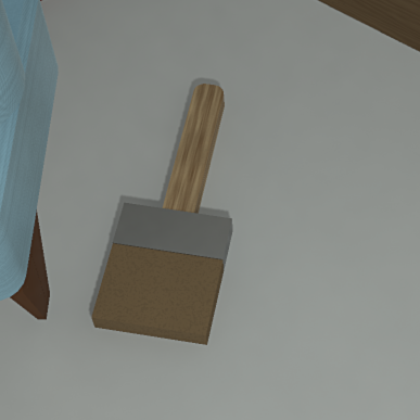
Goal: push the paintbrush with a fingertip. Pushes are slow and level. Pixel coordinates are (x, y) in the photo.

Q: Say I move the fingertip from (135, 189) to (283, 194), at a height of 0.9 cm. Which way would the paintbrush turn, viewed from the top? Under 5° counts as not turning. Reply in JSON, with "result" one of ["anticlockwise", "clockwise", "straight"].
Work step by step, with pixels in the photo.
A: In the photo, it goes mostly right.
The center of mass is at (175, 230).
The push's line passes above the center of mass.
Pushing right, above the center of mass, turns it clockwise.
Answer: {"result": "clockwise"}
